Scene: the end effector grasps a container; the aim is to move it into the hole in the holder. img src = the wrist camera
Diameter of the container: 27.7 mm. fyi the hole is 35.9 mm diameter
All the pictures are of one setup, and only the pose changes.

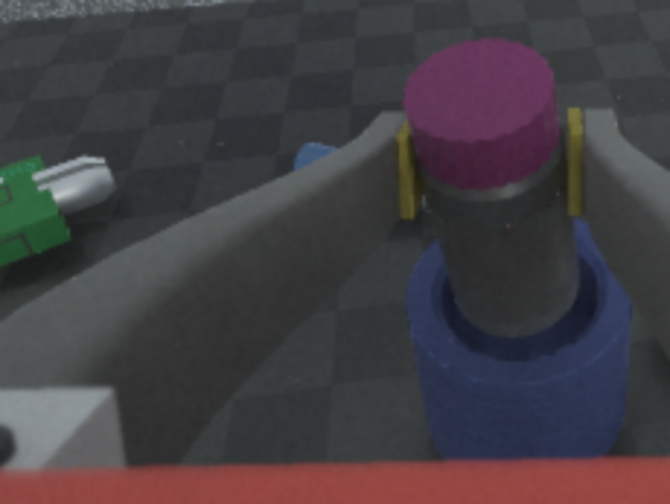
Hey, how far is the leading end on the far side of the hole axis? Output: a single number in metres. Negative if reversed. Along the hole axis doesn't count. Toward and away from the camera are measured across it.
-0.0025
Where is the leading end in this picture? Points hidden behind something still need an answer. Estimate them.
(518, 286)
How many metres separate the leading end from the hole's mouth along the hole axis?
0.0029 m

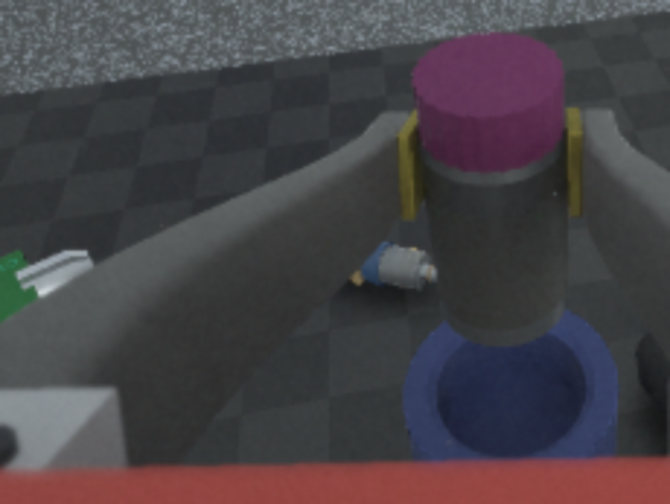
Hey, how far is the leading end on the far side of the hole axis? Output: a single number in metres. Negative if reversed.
0.0000
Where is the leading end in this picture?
(505, 299)
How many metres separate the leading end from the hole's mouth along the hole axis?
0.0295 m

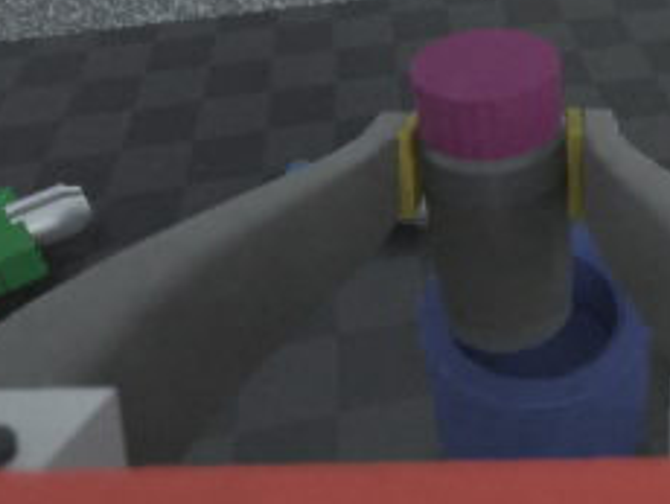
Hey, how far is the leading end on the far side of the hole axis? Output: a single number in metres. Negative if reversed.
-0.0036
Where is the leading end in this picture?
(508, 307)
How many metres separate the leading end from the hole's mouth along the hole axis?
0.0034 m

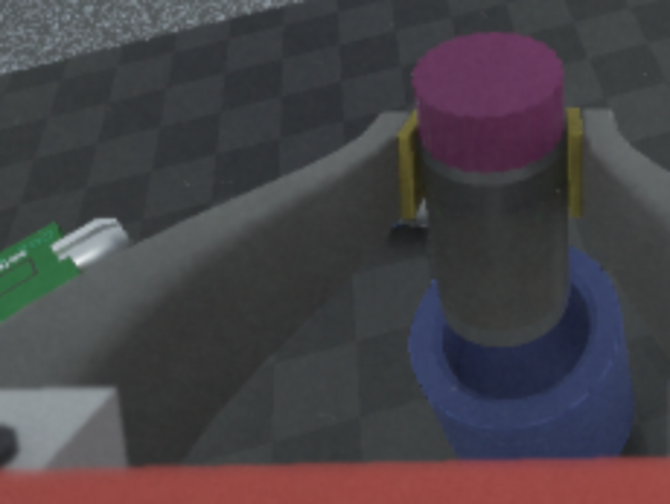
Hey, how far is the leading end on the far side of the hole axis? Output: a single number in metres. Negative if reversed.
-0.0061
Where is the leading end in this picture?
(505, 299)
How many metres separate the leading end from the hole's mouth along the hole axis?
0.0194 m
